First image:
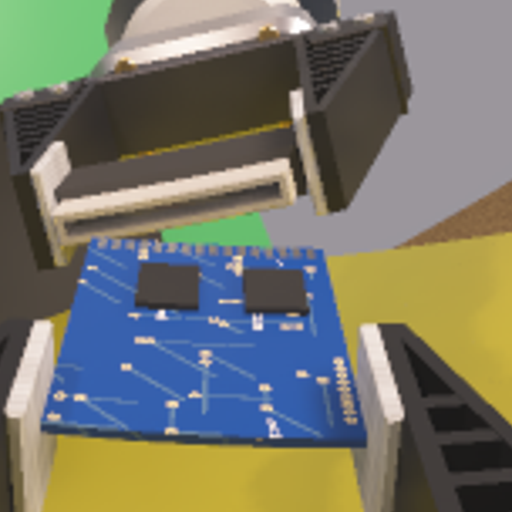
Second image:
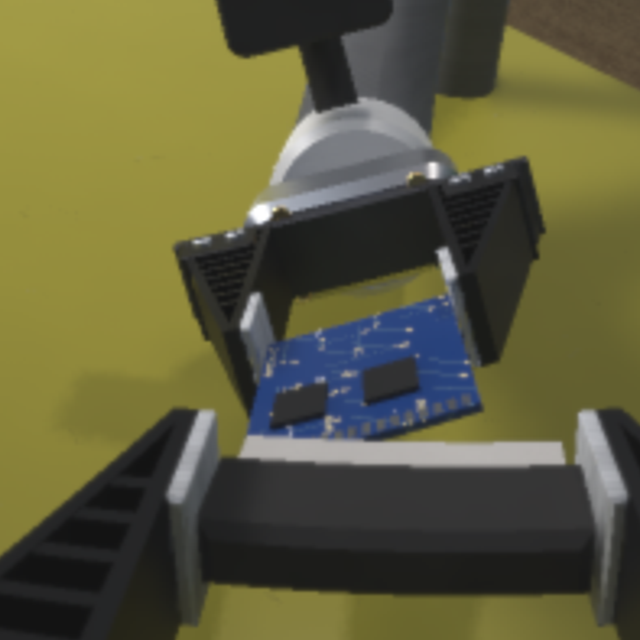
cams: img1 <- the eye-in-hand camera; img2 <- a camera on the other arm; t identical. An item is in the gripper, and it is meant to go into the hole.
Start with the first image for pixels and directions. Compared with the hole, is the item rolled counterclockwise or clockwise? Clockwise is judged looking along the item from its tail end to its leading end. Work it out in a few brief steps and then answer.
Across its leading end, its midline runs from (91, 241) to (322, 252)
Matched to the hole, that would run from (95, 271) to (320, 222)
So it's rolled about 17° clockwise
Answer: clockwise
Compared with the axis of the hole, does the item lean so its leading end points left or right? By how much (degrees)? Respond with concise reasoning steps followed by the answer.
Leading end at (207, 248)
50 mm back along its center line: (204, 433)
If it were straight, that would be at (155, 411)
The difference has a component of 53.8 px right
At about 9.62 px/mm, that's 53.8 / 9.62 = 5.6 mm
Its tail end leans asin(5.6 / 50) = 6° that way, so its leading end points left
Answer: left, 6 deg
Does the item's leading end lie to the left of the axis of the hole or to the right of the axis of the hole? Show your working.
Leading end at (207, 248), hole at (170, 211)
Gap along the axis ≈ 10.8 mm
Pushed straight in, it lands at (214, 224)
Its miss has a component of 45.4 px right
Scale that way ≈ 6.42 px/mm
Offset = 45.4 / 6.42 = 7.1 mm
Answer: right
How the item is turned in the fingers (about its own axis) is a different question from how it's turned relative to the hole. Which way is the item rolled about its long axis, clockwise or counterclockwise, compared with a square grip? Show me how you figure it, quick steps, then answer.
Across its leading end, its midline runs from (91, 241) to (322, 252)
Square in the fingers, that would run from (91, 245) to (322, 248)
So it's rolled about 3° clockwise
Answer: clockwise
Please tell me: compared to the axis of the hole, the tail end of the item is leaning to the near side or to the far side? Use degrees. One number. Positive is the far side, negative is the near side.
+1
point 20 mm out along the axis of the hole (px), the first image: (151, 256)
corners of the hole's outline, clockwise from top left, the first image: (62, 221), (278, 181), (282, 198), (67, 238)
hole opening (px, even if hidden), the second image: (403, 460)
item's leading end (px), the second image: (360, 442)
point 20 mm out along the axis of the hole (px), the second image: (409, 390)
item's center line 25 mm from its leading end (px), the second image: (359, 376)
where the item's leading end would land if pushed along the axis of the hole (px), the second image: (353, 482)
